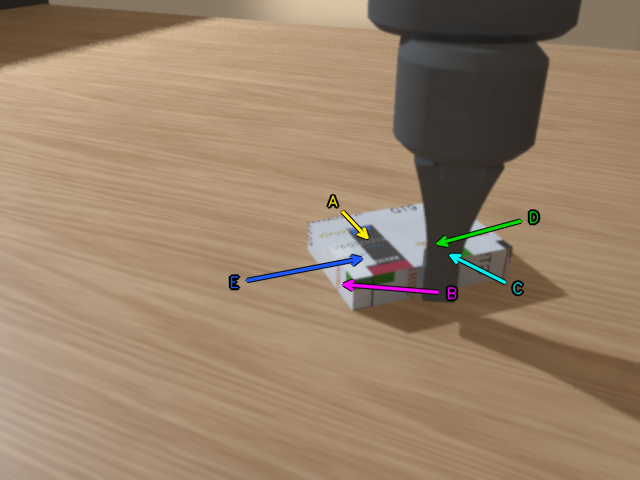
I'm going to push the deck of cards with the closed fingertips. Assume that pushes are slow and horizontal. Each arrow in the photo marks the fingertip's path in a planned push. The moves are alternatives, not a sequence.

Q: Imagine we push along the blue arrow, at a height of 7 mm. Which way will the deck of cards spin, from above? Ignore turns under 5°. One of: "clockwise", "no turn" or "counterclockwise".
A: no turn

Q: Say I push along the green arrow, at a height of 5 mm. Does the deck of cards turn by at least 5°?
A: No.
